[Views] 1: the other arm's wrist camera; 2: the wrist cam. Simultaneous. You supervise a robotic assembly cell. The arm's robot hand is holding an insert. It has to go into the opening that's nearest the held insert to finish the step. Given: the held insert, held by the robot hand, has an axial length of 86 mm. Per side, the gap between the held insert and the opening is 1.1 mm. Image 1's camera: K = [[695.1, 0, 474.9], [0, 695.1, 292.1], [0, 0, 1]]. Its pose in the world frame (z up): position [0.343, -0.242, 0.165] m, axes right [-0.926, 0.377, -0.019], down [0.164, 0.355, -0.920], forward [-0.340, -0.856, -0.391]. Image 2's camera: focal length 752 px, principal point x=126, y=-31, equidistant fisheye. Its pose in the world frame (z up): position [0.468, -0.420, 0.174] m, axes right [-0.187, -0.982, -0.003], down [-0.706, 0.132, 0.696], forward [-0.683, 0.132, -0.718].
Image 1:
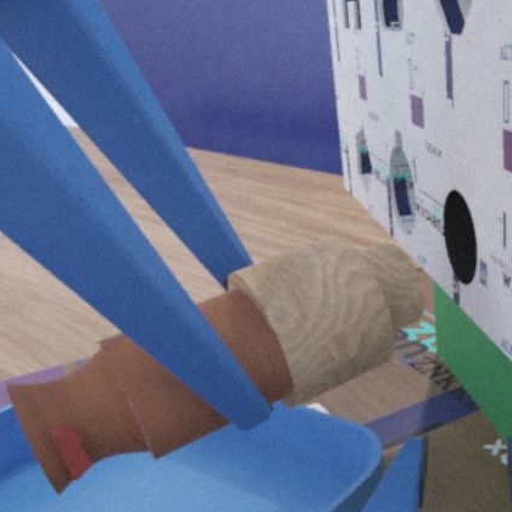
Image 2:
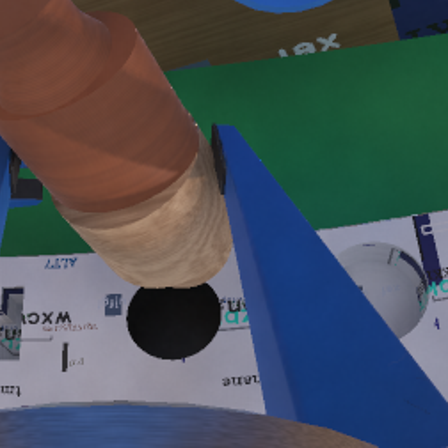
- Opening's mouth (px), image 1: x=459, y=237
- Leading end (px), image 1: x=401, y=281
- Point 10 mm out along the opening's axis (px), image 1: x=421, y=243
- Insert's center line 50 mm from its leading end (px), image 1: x=212, y=362
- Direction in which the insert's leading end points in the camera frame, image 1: [0.79, -0.37, 0.49]
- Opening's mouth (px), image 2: x=173, y=315
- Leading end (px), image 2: x=191, y=250
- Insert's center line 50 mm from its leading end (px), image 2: x=97, y=126
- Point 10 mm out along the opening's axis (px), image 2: x=168, y=302
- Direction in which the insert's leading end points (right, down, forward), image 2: [0.43, 0.74, 0.53]
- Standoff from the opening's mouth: 14 mm
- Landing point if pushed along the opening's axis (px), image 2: x=197, y=271
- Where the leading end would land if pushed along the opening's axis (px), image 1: x=451, y=273
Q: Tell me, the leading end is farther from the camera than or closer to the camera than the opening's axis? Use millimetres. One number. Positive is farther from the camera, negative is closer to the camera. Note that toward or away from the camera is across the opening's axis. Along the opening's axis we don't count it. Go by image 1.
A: 10
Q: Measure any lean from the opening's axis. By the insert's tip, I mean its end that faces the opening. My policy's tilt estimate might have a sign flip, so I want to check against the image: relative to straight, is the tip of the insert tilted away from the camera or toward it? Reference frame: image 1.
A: The tip is tilted away from the camera.
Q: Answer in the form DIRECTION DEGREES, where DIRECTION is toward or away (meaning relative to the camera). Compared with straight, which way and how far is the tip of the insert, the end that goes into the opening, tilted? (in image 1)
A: away 11
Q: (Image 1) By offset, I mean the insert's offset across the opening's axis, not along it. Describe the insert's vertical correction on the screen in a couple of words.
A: Move it up
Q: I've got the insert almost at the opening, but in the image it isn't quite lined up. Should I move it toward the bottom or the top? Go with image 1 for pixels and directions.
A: top
